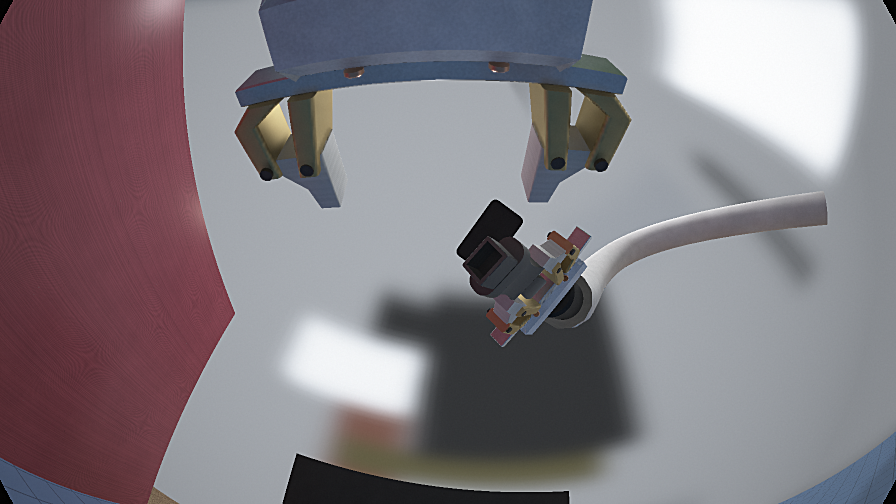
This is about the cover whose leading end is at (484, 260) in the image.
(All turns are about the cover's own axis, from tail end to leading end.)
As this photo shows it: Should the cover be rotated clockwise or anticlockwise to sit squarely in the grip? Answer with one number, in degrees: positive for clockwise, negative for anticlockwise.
-4.8
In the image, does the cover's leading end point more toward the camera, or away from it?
Toward
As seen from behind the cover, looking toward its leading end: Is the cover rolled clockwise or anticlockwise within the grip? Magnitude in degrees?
Anticlockwise, 4.8 deg
